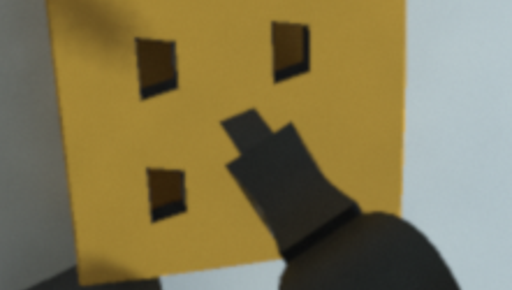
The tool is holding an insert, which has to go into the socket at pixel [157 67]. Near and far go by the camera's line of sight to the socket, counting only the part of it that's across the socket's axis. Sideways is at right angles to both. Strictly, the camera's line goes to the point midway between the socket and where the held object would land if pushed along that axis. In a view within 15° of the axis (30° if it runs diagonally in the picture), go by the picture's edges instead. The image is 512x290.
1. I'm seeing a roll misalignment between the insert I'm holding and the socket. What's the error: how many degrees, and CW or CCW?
27° CCW

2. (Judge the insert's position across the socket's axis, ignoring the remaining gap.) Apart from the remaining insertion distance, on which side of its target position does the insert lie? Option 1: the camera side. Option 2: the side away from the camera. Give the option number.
2

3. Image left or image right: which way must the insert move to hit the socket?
Image left

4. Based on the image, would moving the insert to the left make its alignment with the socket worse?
No

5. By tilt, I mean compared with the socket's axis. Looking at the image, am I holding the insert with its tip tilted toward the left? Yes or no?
Yes
